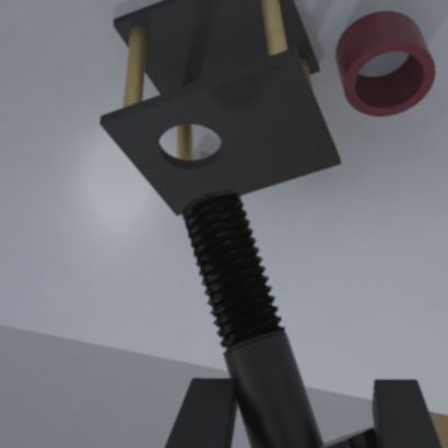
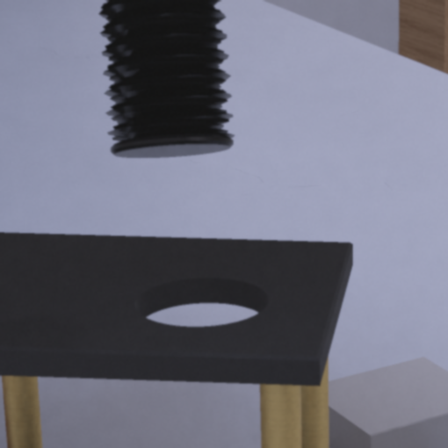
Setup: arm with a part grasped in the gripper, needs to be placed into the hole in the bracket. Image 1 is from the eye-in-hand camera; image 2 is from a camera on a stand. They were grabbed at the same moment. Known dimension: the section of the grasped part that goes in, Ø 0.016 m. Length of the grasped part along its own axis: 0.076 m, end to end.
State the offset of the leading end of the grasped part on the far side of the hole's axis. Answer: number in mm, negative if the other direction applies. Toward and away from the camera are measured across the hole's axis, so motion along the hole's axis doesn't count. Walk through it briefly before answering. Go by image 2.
Image 2: tip at (172, 151), hole at (202, 301)
Image 1: tip at (211, 204), hole at (190, 147)
Let g be the gap along the axis, d the offset away from image 2's camera, and s the offset to the right in image 2
s ≈ -3.0 mm
In image 2 it looks 18.9 mm out along the axis: 0.93 g + 0.36 d = 18.9
In image 1 it looks 5.0 mm across the axis (right is positive): 0.61 d - 0.79 s = 5.0
Solving: g = 18.7 mm, d = 4.3 mm
Answer: 4.3
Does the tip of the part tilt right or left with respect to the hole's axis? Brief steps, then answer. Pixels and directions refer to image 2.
Tip at (172, 151)
10 mm back along its center line: (166, 72)
If it were straight, that would be at (169, 73)
The difference has a component of 2.9 px left
At about 8.11 px/mm, that's 2.9 / 8.11 = 0.4 mm
Its tail end leans asin(0.4 / 10) = 2° that way, so its tip points right
Answer: Right
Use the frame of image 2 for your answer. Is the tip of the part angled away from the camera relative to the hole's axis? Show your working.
If it were straight, the part would be seen about 74° from end-on
It's seen about 96° from end-on
Its tail end leans 96 - 74 = 22° away from the camera, so its tip points towards the camera
Answer: No
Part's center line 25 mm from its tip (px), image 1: (240, 296)
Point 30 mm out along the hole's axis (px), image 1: (191, 236)
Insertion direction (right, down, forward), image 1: [-0.13, -0.76, 0.64]
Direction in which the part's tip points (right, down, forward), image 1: [-0.33, -0.88, 0.33]
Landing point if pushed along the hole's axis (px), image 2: (178, 289)
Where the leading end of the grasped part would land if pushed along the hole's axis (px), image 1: (209, 152)
